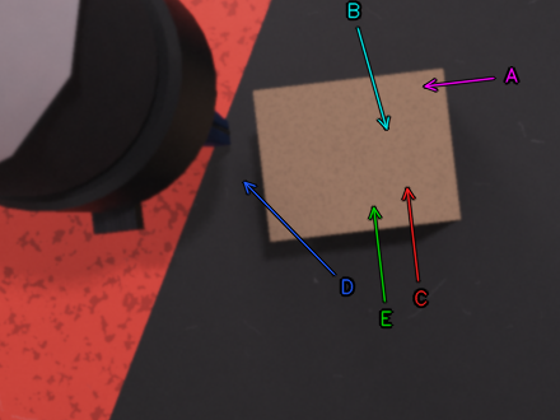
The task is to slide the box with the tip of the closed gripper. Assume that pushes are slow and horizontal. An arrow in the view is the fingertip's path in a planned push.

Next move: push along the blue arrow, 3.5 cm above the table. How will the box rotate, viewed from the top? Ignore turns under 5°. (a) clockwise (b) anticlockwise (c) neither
a
